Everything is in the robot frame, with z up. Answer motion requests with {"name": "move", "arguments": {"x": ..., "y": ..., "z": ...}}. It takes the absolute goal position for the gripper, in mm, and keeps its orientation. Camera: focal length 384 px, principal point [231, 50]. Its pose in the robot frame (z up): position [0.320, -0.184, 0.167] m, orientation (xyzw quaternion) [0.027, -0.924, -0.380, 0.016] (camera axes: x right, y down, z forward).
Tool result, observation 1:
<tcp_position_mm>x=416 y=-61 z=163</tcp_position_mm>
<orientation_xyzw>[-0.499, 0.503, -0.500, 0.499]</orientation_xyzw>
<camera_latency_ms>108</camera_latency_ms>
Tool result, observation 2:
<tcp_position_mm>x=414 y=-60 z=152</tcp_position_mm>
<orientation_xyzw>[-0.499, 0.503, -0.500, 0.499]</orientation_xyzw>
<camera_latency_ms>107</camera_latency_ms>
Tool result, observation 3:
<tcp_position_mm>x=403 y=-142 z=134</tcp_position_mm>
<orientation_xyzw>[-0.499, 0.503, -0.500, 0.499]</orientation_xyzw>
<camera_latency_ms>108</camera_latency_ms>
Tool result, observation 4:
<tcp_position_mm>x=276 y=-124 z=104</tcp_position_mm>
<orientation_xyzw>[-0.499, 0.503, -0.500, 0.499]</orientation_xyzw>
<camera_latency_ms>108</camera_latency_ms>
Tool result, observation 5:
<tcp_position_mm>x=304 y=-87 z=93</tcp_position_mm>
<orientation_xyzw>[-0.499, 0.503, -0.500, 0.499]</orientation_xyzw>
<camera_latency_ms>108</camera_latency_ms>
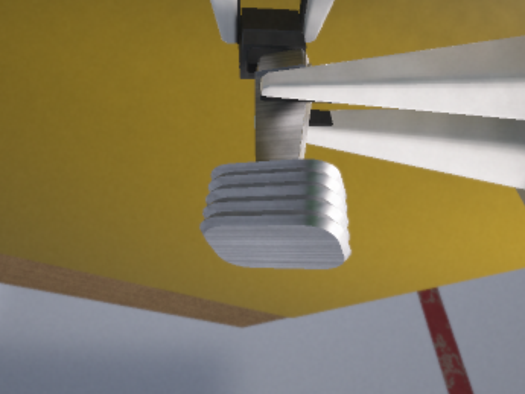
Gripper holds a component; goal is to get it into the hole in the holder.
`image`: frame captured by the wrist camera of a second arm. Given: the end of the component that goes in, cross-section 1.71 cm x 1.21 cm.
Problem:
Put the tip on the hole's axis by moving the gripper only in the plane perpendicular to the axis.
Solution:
{"name": "move", "arguments": {"x": 308, "y": -83, "z": 93}}
